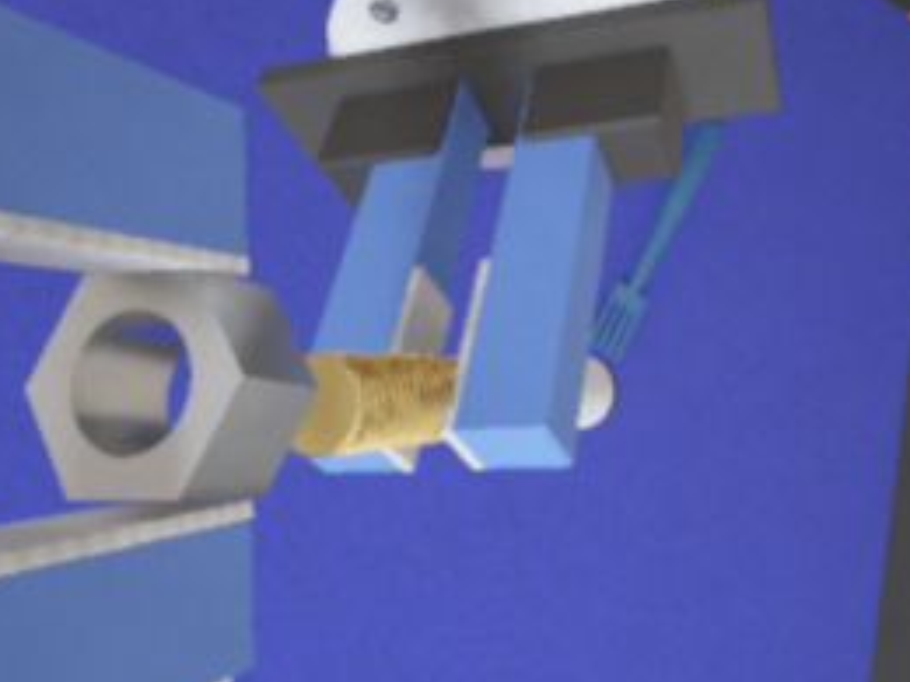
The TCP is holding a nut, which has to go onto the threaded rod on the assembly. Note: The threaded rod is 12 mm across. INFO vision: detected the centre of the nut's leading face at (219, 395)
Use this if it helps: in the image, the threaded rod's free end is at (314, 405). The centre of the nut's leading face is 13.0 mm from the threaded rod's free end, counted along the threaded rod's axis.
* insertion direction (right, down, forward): [0.27, 0.00, 0.96]
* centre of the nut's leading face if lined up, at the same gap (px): (227, 410)
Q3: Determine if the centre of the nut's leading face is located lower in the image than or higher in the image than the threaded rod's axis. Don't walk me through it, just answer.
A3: higher
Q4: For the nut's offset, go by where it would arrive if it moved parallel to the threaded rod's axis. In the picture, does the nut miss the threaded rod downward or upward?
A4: It misses upward in the picture.
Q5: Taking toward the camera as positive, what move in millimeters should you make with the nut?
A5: 1 mm
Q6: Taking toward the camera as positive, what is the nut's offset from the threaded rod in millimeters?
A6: -1 mm
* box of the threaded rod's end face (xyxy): [269, 352, 360, 457]
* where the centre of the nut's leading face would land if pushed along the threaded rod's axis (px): (307, 392)
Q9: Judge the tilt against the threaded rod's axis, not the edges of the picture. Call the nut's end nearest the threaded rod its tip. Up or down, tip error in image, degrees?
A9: Down 7°
